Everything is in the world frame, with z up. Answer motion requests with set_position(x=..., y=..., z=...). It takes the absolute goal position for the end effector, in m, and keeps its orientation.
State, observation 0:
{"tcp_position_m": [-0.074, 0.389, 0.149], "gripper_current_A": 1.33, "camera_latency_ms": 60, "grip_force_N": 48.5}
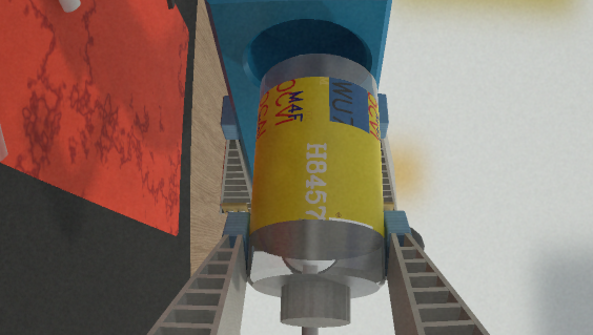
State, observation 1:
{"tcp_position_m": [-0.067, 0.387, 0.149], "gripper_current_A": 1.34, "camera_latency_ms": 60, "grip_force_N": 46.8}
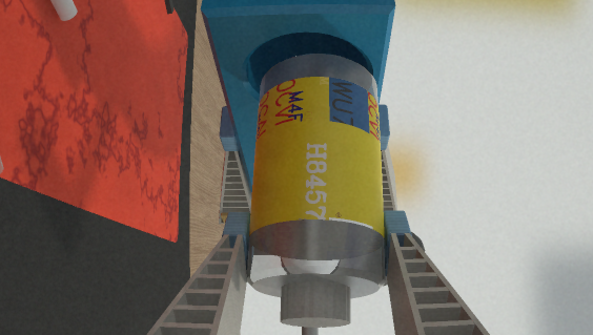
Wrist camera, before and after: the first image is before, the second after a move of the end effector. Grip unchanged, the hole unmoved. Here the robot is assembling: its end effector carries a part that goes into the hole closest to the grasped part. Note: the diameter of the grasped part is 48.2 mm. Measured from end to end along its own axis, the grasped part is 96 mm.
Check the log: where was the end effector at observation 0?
[-0.074, 0.389, 0.149]
